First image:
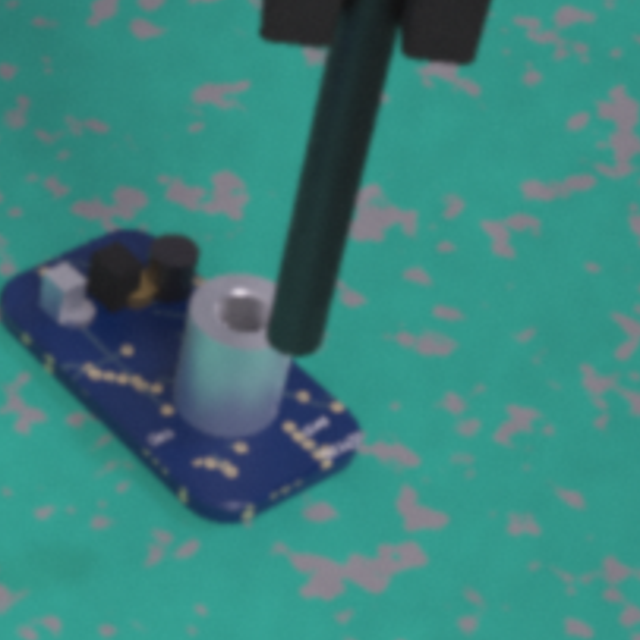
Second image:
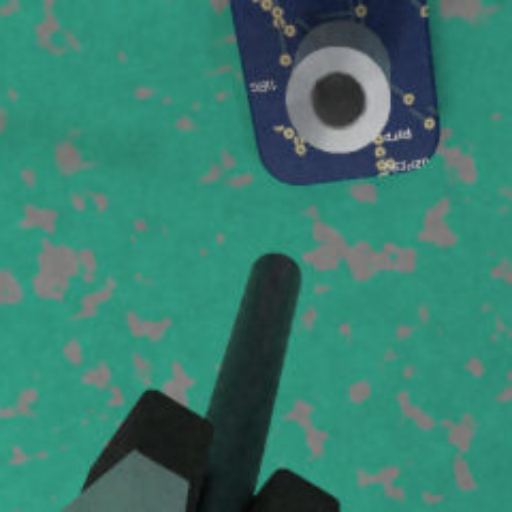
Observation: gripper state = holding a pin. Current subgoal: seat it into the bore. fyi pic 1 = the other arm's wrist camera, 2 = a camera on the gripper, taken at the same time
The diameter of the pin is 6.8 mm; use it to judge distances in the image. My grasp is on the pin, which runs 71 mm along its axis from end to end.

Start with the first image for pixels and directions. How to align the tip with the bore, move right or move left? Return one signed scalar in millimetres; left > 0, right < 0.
6.5

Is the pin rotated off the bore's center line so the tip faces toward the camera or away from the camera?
away

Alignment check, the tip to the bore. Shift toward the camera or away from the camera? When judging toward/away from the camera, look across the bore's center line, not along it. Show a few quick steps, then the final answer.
The first image: tip at (293, 336), bore at (244, 311)
The second image: tip at (276, 277), bore at (338, 100)
Let g be the gap along the axis, d the offset away from the first image's camera, and s the offset to the right in the first image
s ≈ 6.5 mm
In the first image it looks -1.7 mm out along the axis: 0.73 g + 0.69 d - 0.01 s = -1.7
In the second image it looks 22.7 mm out along the axis: 0.25 g - 0.8 d + 0.54 s = 22.7
Solving: g = 15.8 mm, d = -19.1 mm
Answer: away

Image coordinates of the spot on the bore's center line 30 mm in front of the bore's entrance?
(284, 133)

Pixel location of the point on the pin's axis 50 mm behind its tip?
(369, 10)

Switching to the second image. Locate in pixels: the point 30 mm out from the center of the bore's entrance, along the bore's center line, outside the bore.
(329, 171)

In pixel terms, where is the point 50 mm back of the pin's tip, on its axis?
(219, 487)

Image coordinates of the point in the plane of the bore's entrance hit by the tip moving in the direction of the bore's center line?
(284, 234)

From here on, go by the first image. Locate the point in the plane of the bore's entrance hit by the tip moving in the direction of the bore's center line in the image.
(271, 425)

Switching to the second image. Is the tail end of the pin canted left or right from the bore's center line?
left

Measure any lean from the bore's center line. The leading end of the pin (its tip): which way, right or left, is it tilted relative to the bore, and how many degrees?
Right, 2°
